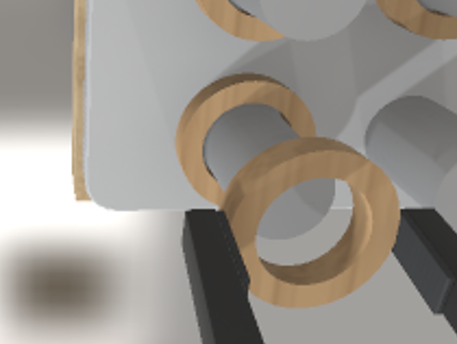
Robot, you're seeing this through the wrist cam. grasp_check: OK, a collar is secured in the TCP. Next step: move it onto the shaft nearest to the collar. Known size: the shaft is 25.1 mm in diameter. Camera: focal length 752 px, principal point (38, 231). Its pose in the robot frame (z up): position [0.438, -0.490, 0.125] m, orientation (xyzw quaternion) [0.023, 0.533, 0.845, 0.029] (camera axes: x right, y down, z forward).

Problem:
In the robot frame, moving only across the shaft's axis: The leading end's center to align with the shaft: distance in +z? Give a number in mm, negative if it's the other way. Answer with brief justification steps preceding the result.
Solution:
Move right ≈ 0.0 mm, along [-1.00, 0.08, 0.01]
Move down in the image ≈ -1.0 mm, along [0.01, 0.00, 1.00]
z: 0.0 × 0.01 + -1.0 × 1.0 = -1.0 mm
So: -1.0

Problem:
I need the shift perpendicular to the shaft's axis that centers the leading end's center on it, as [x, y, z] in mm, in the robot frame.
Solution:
[0.0, 0.0, -1.0]

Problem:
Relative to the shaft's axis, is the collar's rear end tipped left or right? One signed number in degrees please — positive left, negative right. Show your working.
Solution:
Leading end at (297, 215)
10 mm back along its center line: (314, 233)
If it were straight, that would be at (311, 233)
The difference has a component of 3.0 px right
At about 4.38 px/mm, that's 3.0 / 4.38 = 0.7 mm
Its rear end leans asin(0.7 / 10) = 4° that way, so its leading end points left
So: -4

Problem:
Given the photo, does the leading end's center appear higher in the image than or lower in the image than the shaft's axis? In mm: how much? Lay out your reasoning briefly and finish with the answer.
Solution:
Leading end at (297, 215), shaft at (285, 195)
Gap along the axis ≈ 10.4 mm
Pushed straight on, it lands at (284, 198)
Its miss has a component of 3.6 px down in the image
Scale that way ≈ 3.71 px/mm
Offset = 3.6 / 3.71 = 1.0 mm
So: 1.0 mm lower

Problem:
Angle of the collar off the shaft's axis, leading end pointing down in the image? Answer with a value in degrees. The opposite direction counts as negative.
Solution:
0

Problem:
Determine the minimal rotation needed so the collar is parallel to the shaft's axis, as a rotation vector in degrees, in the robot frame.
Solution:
[0, 0, 4]

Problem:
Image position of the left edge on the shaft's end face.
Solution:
(235, 195)

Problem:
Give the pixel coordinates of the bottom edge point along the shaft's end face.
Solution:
(278, 239)

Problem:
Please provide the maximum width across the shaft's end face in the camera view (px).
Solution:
104

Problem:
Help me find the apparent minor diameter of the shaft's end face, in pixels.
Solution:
87

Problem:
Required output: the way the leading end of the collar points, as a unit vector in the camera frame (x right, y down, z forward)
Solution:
[-0.07, -0.43, 0.90]

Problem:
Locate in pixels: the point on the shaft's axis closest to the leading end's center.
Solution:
(298, 211)
